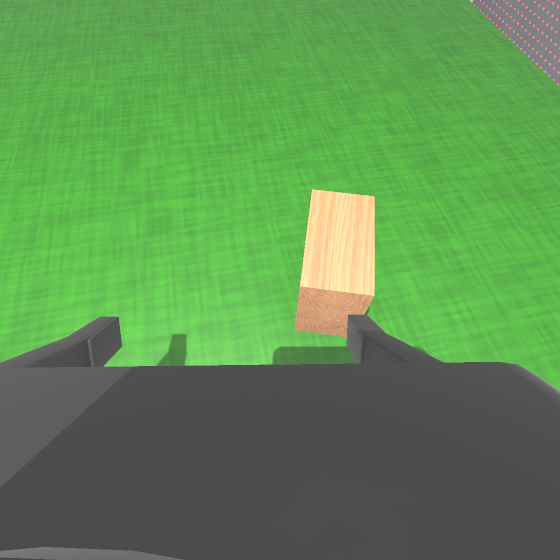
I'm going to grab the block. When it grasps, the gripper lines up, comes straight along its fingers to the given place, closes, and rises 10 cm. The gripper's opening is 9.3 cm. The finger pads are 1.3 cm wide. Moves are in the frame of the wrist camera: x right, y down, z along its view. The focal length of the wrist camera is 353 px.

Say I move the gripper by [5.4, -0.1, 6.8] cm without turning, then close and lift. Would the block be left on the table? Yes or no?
No

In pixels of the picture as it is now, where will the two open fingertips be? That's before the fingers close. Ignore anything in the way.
[261, 313] and [414, 311]

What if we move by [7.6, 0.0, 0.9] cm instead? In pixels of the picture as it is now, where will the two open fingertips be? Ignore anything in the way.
[305, 328] and [516, 326]

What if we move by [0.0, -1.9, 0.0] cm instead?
[120, 284] and [347, 283]

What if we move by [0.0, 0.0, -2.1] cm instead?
[94, 340] and [357, 337]

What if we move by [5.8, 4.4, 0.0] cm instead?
[262, 438] and [486, 434]
